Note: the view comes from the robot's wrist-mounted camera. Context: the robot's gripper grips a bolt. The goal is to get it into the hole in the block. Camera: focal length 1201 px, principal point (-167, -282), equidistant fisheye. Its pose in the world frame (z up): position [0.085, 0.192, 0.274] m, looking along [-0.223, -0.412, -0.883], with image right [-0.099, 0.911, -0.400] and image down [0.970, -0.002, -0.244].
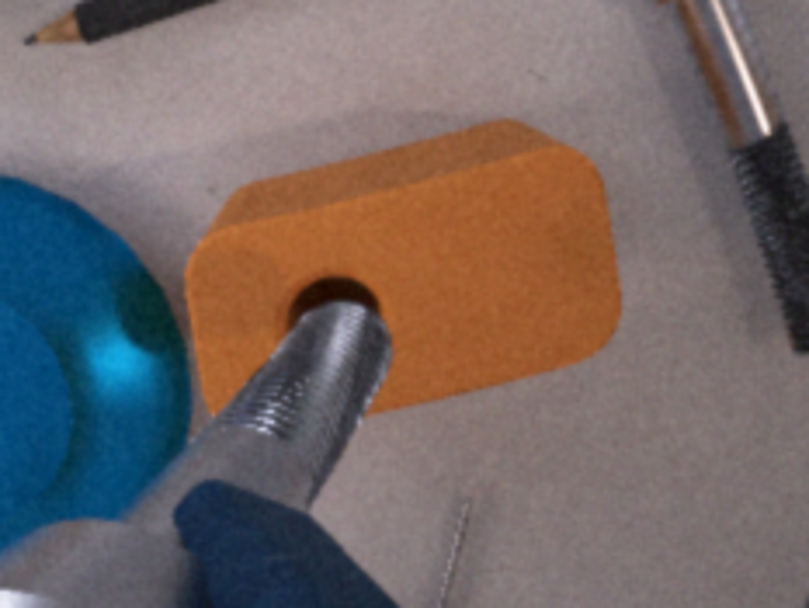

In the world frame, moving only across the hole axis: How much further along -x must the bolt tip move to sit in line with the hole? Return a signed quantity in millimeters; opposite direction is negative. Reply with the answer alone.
-4
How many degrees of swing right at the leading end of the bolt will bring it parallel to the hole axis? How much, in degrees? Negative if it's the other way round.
-11.9
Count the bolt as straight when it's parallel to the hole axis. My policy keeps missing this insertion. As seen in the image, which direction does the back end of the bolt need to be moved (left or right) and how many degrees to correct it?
Right, 11.9 degrees
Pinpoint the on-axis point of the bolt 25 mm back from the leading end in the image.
(300, 408)
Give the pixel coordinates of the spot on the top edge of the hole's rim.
(335, 278)
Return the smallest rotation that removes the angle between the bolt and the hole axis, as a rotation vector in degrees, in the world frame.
[-12, -4, 0]
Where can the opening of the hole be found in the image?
(333, 324)
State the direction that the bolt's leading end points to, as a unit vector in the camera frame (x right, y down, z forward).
[0.58, 0.18, 0.80]
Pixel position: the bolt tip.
(342, 350)
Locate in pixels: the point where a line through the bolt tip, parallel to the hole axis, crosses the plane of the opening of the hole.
(342, 303)
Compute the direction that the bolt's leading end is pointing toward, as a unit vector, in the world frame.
[-0.06, 0.20, -0.98]
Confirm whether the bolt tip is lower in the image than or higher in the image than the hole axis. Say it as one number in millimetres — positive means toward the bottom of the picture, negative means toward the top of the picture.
-4
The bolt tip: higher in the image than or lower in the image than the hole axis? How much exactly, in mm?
higher, 4 mm
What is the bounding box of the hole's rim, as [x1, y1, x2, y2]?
[285, 278, 382, 370]
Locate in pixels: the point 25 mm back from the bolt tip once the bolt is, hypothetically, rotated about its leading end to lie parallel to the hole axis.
(341, 400)
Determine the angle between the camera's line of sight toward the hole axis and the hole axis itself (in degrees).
14.0°
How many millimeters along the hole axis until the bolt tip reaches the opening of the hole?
Unclear from nearly end-on: probably 19 to 41 mm. A look from the side would settle it.
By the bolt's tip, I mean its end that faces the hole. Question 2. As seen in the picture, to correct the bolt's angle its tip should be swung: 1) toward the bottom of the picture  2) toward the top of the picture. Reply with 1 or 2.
1
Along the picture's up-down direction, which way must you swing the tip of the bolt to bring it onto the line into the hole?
Downward
